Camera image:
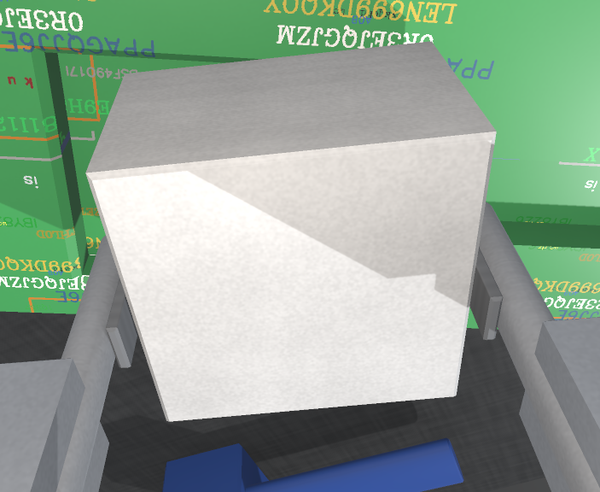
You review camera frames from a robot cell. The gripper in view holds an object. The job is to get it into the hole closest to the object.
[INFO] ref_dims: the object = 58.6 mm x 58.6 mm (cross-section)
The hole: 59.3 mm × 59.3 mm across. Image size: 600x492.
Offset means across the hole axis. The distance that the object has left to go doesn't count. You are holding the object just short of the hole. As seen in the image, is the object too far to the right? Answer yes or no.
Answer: Yes
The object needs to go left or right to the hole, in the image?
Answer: Left
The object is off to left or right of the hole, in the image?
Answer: Right
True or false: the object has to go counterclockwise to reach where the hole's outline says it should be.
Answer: False.
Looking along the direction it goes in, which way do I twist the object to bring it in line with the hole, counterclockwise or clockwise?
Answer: Twist it 9° clockwise.
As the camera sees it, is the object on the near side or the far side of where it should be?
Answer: the near side
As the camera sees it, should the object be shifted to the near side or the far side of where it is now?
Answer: the far side
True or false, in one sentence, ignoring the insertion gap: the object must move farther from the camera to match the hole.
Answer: True, it must move farther from the camera.
